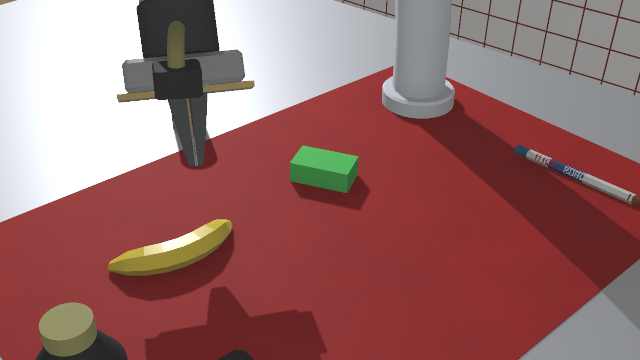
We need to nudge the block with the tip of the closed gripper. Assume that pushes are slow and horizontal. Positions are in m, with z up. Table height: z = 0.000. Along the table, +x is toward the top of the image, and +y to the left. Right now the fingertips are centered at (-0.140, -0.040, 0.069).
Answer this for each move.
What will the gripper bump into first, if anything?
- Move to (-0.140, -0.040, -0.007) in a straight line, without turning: The table
